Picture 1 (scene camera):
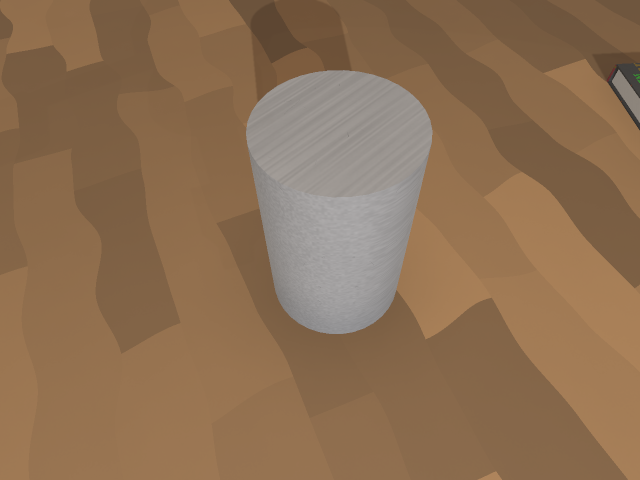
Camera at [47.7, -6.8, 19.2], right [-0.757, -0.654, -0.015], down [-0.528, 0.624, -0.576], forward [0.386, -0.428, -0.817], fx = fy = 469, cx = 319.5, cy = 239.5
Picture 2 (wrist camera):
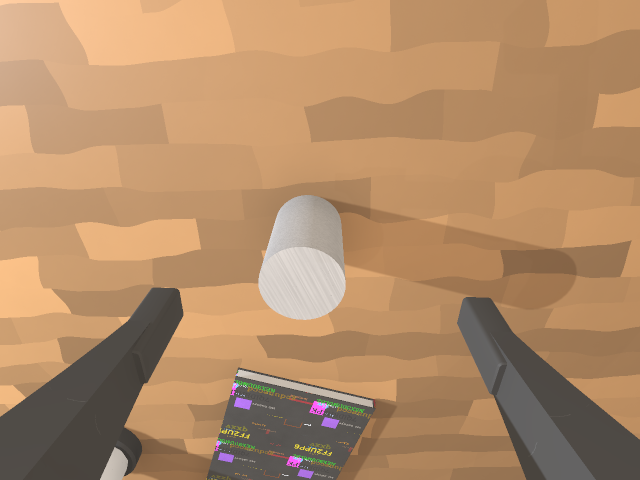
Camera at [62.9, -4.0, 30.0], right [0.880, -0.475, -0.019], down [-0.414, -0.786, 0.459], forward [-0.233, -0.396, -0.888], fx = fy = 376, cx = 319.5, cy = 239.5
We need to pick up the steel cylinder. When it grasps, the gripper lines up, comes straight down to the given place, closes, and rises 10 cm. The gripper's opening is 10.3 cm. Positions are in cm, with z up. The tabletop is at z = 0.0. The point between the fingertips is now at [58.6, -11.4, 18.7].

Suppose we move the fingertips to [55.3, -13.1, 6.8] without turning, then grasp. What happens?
It slips out as the fingers close.

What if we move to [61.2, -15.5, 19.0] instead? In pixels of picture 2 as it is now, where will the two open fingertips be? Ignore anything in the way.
[295, 357] and [558, 366]

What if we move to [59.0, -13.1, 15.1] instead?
[234, 278] and [453, 285]

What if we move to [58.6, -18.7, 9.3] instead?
[297, 295] and [451, 299]

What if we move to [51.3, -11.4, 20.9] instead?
[3, 413] and [283, 422]

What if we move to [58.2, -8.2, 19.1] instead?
[107, 244] and [418, 253]

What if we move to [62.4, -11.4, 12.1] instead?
[287, 194] and [491, 200]

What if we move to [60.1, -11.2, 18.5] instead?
[211, 278] and [494, 286]

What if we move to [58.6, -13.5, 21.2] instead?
[195, 392] and [503, 402]
